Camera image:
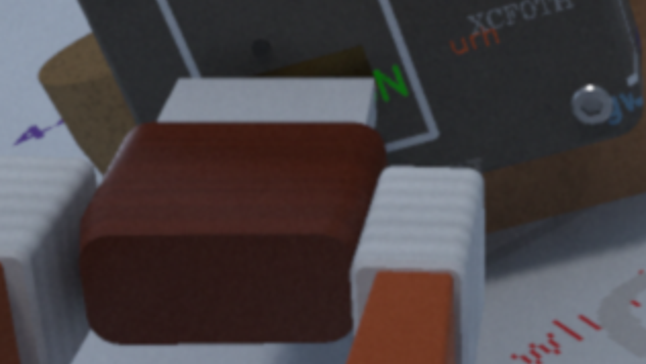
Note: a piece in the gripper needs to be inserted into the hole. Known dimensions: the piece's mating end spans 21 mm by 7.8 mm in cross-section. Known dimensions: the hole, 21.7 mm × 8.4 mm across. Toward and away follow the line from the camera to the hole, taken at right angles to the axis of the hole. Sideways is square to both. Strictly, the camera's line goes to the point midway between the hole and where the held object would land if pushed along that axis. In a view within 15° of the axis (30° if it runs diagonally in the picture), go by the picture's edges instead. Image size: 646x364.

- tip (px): (279, 111)
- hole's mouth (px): (285, 103)
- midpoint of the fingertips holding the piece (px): (244, 233)
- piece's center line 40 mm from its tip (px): (221, 284)
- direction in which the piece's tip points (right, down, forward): [-0.07, -0.43, 0.90]
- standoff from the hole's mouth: 4.1 mm
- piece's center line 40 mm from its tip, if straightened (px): (188, 297)
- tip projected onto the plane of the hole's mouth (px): (287, 96)

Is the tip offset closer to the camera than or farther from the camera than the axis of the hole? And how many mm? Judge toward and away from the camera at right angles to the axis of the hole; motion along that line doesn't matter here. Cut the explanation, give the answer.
closer, 0.9 mm

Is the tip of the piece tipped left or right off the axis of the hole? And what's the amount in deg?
left, 3 degrees

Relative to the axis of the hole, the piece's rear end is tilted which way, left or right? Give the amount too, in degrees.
right, 3 degrees

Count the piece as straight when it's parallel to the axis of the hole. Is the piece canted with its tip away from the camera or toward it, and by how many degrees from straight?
Tip away from the camera, 4°

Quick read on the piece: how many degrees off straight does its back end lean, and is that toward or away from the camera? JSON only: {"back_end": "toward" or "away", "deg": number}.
{"back_end": "toward", "deg": 4}

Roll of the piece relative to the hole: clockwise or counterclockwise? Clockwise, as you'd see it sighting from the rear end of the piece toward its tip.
clockwise
